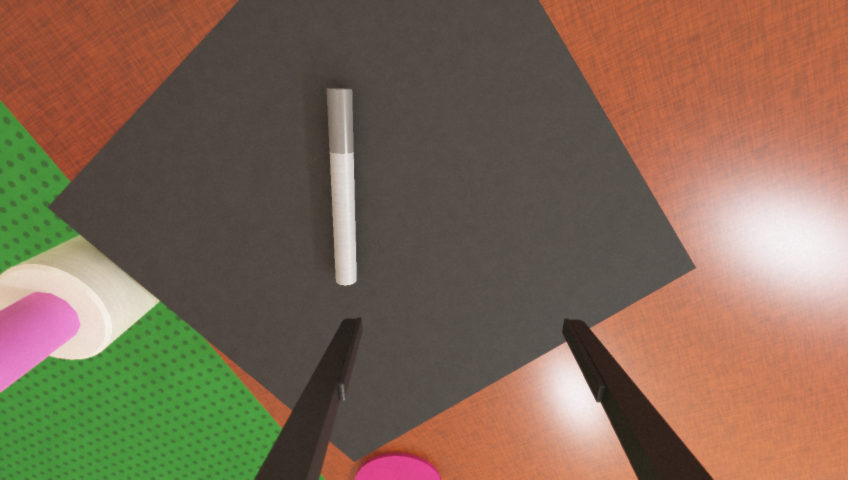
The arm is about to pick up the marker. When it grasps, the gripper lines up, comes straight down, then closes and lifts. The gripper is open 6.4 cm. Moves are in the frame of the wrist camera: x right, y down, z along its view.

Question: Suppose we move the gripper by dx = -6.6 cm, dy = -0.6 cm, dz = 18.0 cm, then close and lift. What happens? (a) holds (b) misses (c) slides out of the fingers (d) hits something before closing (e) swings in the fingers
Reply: a

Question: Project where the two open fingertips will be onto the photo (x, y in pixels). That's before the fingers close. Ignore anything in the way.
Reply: (312, 267) and (395, 267)

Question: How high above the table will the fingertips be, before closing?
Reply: 0.7 cm
